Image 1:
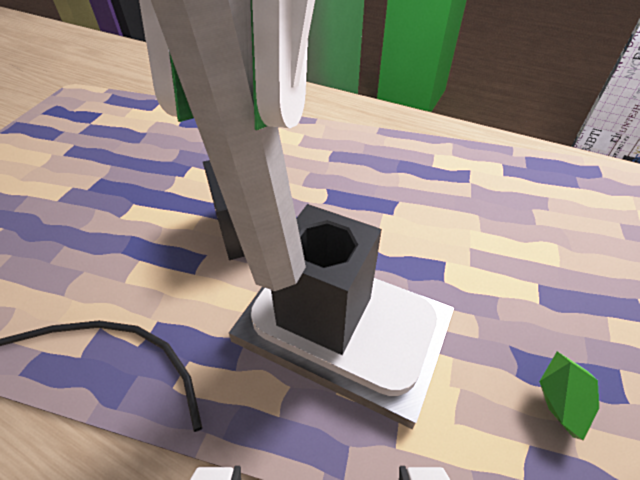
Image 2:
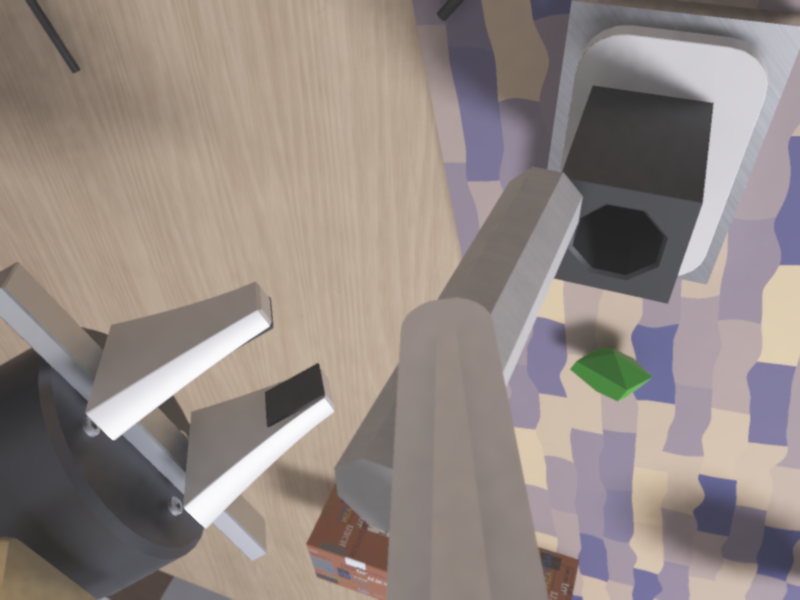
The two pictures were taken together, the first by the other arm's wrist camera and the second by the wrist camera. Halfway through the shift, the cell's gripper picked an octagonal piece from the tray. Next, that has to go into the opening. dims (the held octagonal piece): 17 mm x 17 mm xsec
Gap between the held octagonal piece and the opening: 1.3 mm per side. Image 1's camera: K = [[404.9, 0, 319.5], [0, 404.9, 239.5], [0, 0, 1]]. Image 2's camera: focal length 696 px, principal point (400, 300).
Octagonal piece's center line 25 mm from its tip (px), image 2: (511, 263)
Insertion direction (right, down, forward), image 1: [0.00, 0.68, 0.74]
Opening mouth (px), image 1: (325, 243)
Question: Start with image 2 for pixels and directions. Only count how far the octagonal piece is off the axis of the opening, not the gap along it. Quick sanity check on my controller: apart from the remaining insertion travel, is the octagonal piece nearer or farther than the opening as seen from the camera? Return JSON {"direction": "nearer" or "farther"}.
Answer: {"direction": "nearer"}
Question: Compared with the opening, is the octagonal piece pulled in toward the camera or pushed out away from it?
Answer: Pulled in
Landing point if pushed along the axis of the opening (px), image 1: (278, 270)
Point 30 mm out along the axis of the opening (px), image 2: (595, 333)
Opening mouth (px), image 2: (616, 243)
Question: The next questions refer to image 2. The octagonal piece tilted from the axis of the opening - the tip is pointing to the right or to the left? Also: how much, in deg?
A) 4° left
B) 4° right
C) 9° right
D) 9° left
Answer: B
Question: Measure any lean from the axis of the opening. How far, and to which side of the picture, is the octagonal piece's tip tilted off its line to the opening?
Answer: 4° to the right
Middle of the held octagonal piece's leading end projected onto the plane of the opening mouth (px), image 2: (544, 198)
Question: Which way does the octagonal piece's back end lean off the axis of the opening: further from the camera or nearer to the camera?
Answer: Nearer
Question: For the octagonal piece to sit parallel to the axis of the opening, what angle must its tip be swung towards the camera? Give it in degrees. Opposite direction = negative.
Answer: 4
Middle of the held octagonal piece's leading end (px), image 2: (543, 201)
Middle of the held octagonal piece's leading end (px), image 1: (277, 267)
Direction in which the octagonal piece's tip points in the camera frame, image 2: [0.41, -0.61, 0.68]
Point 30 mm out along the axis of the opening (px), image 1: (326, 175)
